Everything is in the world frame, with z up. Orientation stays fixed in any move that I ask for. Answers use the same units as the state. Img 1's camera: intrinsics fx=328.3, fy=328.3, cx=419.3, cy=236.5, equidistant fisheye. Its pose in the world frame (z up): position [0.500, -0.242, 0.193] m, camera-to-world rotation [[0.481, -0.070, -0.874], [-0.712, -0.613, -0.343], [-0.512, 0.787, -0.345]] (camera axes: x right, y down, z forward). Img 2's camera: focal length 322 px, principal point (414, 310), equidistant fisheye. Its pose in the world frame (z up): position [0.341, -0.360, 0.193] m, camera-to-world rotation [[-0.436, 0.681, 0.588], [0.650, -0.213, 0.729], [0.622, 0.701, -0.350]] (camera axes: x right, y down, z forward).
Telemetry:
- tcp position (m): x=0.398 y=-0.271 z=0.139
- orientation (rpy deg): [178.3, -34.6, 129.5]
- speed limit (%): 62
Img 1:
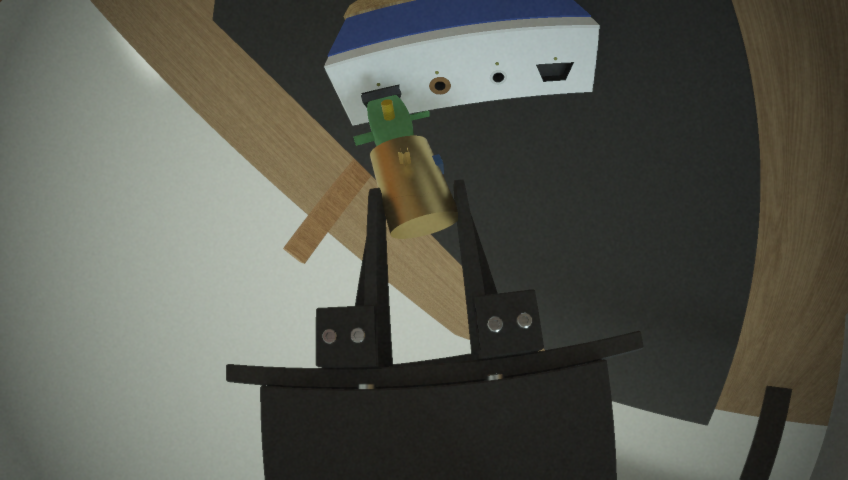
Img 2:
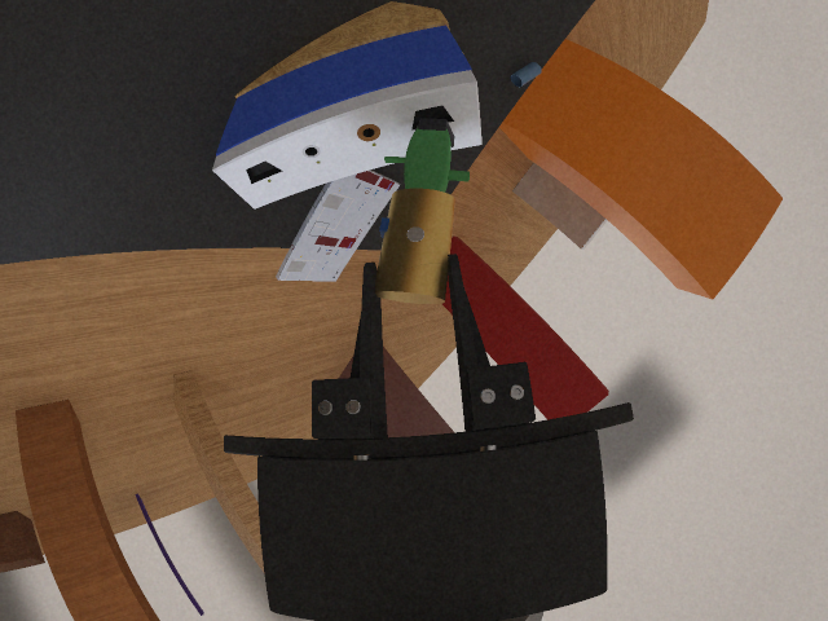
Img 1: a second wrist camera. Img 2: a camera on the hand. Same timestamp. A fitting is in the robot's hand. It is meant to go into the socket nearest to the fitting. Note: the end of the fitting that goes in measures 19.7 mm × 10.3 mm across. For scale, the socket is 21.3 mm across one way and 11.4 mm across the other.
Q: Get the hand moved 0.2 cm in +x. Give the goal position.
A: x=0.400 y=-0.271 z=0.139

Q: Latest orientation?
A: [178.3, -34.6, 129.5]
